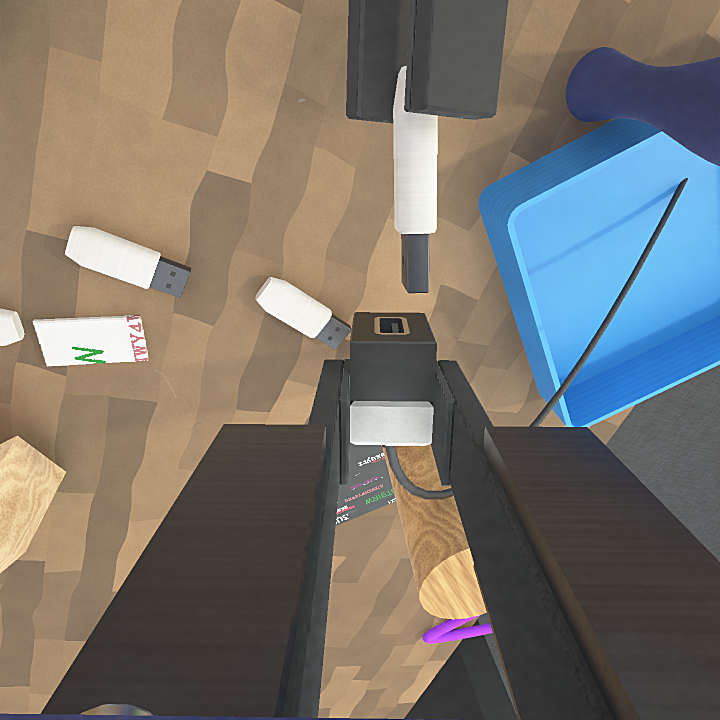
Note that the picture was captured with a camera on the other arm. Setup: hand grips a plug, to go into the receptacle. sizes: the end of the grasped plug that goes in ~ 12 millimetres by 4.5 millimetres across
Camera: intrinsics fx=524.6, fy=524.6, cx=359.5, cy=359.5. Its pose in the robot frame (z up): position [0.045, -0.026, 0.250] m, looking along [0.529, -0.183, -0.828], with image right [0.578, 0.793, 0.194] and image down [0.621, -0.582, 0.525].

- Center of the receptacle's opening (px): (391, 325)
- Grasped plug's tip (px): (414, 287)
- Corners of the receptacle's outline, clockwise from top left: (379, 318), (401, 318), (404, 333), (380, 333)
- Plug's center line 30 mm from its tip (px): (414, 137)
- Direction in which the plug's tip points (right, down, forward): [0.03, 0.95, 0.32]
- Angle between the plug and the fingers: 4 degrees
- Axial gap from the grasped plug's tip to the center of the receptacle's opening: 8.7 mm
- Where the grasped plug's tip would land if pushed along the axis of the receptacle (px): (413, 326)

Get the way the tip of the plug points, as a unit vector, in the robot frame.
[0.78, -0.58, 0.24]

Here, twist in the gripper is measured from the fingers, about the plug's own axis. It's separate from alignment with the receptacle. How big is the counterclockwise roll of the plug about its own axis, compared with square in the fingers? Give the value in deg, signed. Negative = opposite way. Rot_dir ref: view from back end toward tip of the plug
-32

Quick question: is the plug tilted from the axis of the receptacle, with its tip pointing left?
No

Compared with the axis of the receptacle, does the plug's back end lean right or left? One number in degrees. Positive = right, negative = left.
-2

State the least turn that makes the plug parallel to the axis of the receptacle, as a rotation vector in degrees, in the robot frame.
[1, 0, -2]

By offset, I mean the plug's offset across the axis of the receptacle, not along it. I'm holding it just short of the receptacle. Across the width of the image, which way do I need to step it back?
To the left.

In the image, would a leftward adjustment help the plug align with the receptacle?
Yes

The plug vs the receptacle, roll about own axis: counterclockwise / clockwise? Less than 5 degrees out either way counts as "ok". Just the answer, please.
ok
